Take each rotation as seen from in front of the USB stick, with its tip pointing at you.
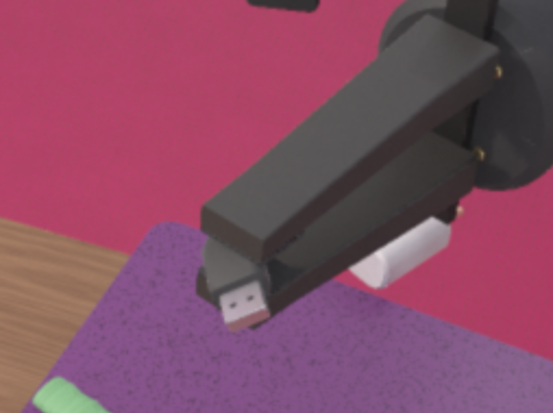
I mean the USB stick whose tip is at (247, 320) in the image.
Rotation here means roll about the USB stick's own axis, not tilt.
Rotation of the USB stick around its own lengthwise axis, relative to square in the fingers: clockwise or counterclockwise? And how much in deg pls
counterclockwise, 26°

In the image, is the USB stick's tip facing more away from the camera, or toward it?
toward

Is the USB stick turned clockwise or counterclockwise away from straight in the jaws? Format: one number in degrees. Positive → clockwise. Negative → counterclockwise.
-26
